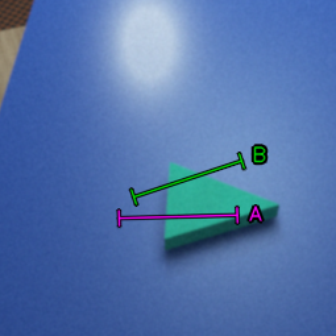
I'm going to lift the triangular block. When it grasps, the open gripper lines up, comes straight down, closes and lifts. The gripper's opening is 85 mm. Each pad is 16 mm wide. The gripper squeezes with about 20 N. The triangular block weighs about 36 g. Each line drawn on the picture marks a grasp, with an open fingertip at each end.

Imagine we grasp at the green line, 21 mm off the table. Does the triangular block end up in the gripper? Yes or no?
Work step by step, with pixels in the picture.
Open fingertips: (133, 196) and (241, 160)
Way in: clear.
Between the pads: nothing. They close 6 mm short of it.
Answer: No
